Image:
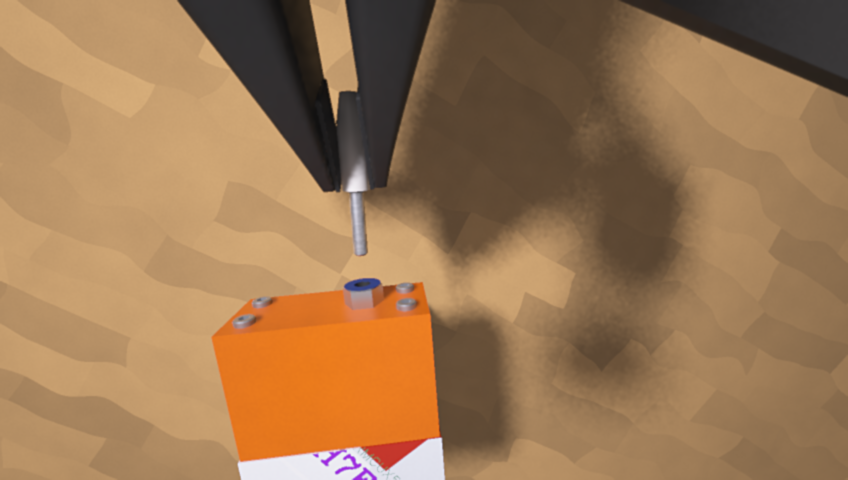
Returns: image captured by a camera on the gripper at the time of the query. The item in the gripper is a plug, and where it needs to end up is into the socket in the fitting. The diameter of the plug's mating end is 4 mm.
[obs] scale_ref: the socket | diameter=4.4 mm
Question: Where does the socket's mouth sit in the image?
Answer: (362, 284)
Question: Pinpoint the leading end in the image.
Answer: (361, 254)
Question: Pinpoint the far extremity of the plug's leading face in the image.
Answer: (360, 253)
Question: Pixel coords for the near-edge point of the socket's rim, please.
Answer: (362, 286)
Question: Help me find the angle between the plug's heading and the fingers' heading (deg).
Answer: 29
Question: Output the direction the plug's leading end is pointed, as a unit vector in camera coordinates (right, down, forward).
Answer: [0.03, 0.97, 0.23]
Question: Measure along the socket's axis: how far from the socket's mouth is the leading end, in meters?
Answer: 0.0066 m
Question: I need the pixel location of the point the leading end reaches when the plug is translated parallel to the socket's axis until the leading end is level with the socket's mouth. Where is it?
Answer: (363, 277)
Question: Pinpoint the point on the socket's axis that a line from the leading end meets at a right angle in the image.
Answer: (359, 260)
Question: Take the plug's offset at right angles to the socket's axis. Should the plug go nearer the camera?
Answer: Yes
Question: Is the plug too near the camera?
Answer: No
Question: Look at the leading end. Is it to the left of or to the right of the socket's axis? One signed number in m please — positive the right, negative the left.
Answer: 0.0006
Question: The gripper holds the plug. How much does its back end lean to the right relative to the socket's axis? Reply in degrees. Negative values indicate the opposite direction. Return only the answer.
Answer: 2
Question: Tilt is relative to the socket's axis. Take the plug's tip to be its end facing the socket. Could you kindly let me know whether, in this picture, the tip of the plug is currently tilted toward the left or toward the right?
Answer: The tip is tilted toward the left.
